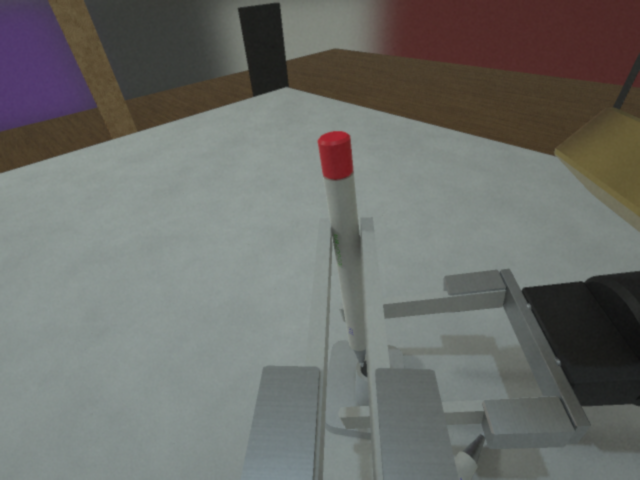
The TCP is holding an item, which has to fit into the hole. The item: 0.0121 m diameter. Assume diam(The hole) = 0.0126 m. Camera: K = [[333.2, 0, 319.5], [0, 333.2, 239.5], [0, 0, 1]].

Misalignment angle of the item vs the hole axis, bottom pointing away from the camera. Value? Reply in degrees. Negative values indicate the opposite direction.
-1

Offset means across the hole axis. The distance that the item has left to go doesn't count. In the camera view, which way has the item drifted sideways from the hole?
To the left

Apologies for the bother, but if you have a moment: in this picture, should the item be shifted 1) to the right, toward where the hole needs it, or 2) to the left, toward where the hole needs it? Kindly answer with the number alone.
1

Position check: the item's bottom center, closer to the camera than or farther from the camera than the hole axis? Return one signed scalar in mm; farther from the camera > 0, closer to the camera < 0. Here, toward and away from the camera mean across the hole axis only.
-2

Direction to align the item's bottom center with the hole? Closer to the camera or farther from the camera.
farther

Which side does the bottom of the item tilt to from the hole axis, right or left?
right

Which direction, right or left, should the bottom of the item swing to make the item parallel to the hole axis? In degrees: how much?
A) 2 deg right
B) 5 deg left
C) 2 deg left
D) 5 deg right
B
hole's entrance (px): [370, 368]
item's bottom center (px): [362, 366]
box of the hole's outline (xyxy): [360, 359, 380, 378]
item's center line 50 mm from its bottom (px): [355, 314]
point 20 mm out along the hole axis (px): [371, 351]
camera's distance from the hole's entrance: 23.1 cm
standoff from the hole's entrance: 6 mm
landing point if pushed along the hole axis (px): [362, 371]
